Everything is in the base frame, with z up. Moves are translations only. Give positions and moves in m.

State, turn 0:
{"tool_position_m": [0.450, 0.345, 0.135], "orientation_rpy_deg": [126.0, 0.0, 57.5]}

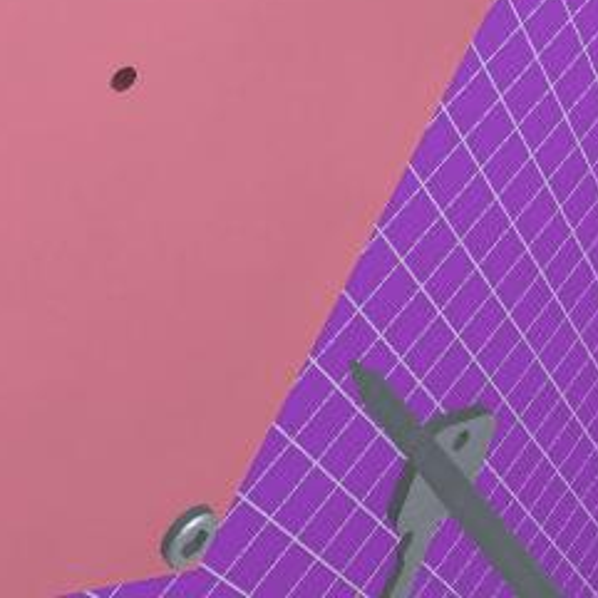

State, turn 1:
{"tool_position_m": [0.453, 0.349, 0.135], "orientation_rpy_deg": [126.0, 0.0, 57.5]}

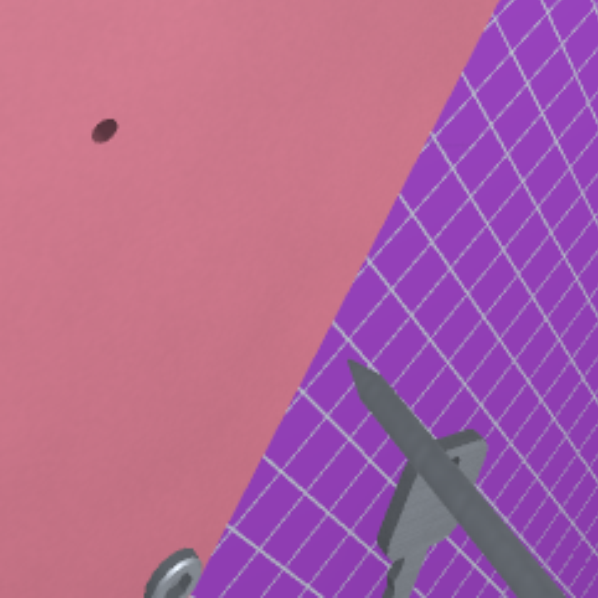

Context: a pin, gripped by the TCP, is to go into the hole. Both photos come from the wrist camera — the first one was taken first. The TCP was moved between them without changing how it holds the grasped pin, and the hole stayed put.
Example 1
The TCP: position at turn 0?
[0.450, 0.345, 0.135]
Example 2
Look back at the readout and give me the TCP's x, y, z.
[0.453, 0.349, 0.135]
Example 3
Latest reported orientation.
[126.0, 0.0, 57.5]
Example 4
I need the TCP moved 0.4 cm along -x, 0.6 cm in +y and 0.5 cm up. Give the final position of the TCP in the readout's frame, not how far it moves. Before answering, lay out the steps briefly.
Now at [0.453, 0.349, 0.135]
Move by [-0.004, 0.006, 0.005]
x: 0.453 - 0.004 = 0.449
y: 0.349 + 0.006 = 0.355
z: 0.135 + 0.005 = 0.140
Final answer: [0.449, 0.355, 0.140]
